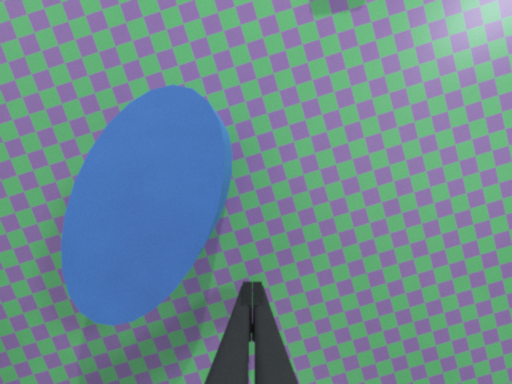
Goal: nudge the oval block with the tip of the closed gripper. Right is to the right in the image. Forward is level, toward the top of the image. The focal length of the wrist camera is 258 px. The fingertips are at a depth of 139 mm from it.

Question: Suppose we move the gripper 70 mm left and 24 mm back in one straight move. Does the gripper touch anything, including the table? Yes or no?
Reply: No

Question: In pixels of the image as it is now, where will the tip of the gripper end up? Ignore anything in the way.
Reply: [123, 340]

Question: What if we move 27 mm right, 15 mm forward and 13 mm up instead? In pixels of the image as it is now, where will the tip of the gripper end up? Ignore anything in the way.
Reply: [307, 281]
